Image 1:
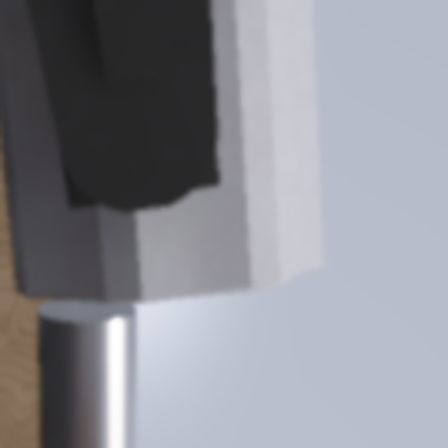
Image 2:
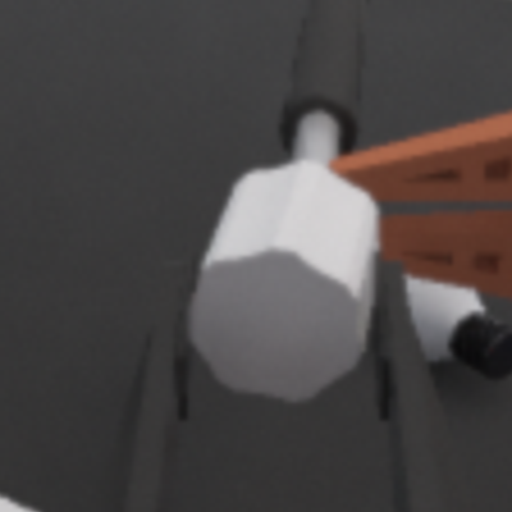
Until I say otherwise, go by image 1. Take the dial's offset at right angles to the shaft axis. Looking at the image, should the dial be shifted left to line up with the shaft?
Yes

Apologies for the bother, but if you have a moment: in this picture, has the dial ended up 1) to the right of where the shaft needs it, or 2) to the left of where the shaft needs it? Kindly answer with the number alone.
1

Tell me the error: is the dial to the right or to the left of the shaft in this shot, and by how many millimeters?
To the right, 6 millimeters

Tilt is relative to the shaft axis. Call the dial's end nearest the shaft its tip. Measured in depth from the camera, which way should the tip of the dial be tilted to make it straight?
Away from the camera

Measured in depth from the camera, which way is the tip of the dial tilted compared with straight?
Toward the camera

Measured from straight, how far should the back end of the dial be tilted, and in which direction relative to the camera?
5°, toward the camera

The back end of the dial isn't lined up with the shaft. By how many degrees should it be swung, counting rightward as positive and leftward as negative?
+5°
